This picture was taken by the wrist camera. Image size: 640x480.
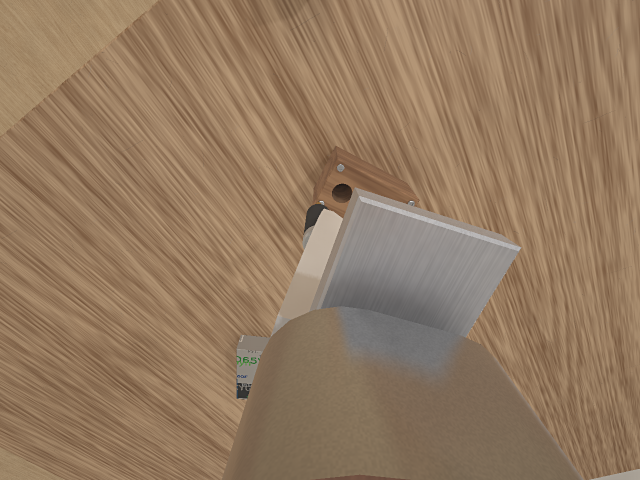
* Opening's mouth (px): (342, 193)
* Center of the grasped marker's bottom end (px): (318, 202)
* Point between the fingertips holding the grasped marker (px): (319, 235)
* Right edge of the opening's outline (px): (352, 192)
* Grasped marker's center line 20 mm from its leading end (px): (318, 209)
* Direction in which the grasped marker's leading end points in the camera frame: [0.00, -0.38, 0.93]
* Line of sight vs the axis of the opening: 21°
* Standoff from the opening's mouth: 15.3 mm
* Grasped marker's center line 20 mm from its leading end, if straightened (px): (318, 212)
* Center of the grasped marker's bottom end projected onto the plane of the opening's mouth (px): (318, 195)
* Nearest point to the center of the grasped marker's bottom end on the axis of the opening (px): (343, 200)

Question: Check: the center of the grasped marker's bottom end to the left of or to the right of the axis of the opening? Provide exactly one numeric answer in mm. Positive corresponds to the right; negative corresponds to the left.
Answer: -19.6

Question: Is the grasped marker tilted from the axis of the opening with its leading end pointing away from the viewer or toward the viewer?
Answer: Away

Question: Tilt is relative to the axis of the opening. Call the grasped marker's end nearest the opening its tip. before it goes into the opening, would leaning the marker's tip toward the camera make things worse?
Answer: no

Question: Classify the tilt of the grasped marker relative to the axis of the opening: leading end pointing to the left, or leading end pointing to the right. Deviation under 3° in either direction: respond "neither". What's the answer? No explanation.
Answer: neither

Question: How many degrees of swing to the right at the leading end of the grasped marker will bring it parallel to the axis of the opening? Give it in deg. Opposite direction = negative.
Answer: 1
